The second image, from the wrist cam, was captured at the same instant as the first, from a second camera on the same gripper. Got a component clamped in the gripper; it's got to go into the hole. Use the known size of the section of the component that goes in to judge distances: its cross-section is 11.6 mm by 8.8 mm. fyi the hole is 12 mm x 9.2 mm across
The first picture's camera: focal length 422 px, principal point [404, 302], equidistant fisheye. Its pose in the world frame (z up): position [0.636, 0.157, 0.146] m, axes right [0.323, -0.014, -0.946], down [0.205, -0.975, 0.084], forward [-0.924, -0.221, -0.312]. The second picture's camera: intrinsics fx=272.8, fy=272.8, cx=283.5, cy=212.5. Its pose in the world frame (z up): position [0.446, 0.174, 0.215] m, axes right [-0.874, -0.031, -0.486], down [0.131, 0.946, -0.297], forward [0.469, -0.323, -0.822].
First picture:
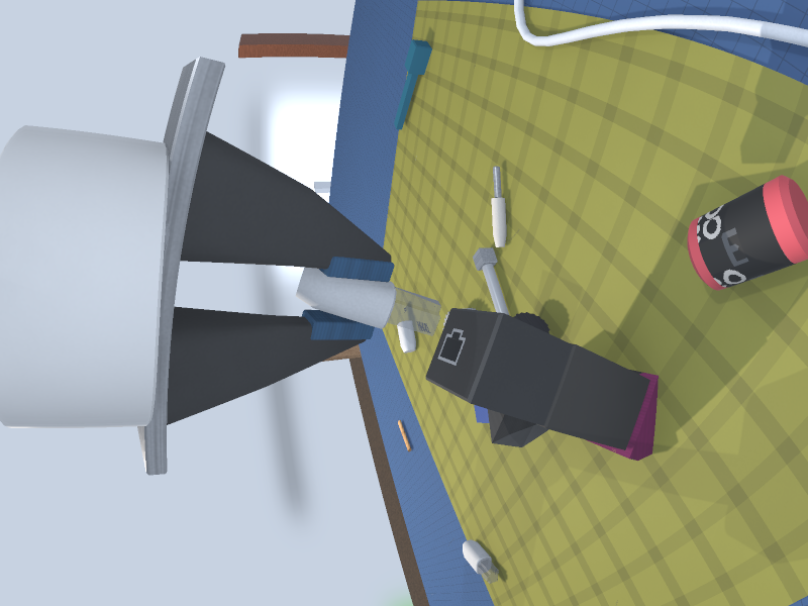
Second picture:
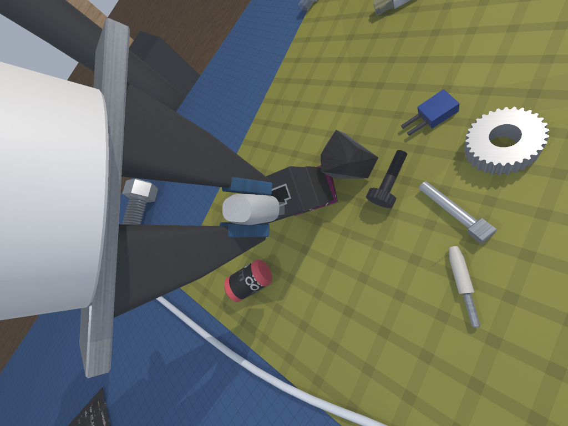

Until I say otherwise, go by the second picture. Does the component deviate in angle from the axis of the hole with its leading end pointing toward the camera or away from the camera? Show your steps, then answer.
If it were straight, the component would be seen about 25° from end-on
It's seen about 21° from end-on
Its back end leans 25 - 21 = 4° toward the camera, so its leading end points away from the camera
=> away
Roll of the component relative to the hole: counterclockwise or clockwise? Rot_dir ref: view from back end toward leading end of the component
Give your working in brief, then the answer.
Across its leading end, its midline runs from [274, 215] to [274, 199]
Matched to the hole, that would run from [276, 215] to [272, 200]
So it's rolled about 20° clockwise
=> clockwise
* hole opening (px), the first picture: [451, 348]
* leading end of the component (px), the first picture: [433, 319]
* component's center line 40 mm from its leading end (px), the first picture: [308, 280]
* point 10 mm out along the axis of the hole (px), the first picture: [424, 338]
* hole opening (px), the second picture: [278, 194]
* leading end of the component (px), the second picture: [274, 207]
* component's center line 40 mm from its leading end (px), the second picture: [239, 209]
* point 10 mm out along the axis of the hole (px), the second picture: [270, 196]
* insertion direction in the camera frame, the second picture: [0.38, -0.14, 0.91]
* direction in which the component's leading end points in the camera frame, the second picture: [0.32, -0.04, 0.95]
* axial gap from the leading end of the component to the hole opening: 9.3 mm
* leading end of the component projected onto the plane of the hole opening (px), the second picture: [281, 205]
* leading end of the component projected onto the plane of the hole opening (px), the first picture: [458, 329]
